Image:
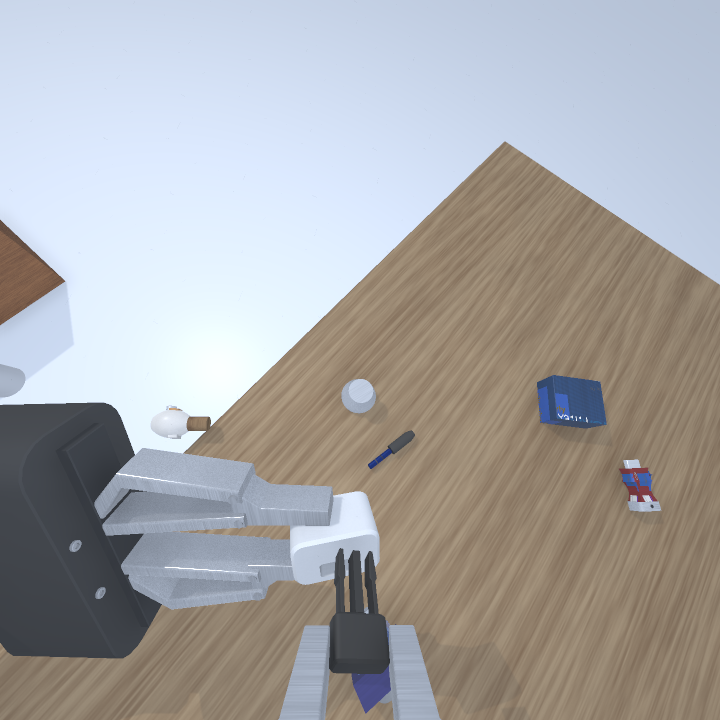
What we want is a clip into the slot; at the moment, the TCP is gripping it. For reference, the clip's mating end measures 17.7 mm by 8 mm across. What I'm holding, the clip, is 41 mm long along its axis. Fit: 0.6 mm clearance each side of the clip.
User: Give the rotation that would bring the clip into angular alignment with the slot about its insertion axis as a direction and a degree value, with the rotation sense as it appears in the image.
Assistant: anticlockwise 17.3 deg
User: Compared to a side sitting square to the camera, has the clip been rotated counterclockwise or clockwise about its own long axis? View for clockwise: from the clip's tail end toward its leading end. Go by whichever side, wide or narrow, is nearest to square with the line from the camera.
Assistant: Clockwise
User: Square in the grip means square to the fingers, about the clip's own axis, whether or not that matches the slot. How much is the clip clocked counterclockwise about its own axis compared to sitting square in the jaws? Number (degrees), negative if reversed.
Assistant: -16.4
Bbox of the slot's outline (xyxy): [319, 556, 358, 577]
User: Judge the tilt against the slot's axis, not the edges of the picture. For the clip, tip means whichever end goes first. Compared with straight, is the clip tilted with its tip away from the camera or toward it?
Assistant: It's tilted with its tip toward the camera.
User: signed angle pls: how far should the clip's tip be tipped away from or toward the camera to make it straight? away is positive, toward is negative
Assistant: +7.5°
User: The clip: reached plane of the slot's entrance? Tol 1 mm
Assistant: No
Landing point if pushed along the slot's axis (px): [352, 545]
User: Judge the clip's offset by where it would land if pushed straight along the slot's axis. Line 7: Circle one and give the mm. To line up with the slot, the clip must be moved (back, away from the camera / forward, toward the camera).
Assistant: Back, away from the camera, 12.7 mm
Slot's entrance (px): [339, 567]
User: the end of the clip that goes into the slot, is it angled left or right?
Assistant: right
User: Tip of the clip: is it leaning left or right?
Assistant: Right.
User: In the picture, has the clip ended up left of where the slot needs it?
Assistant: No
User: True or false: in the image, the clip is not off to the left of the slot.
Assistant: True
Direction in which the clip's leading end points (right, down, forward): [-0.07, -0.51, 0.86]
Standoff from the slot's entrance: 0.0051 m
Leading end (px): [353, 554]
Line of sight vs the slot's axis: 54.0°
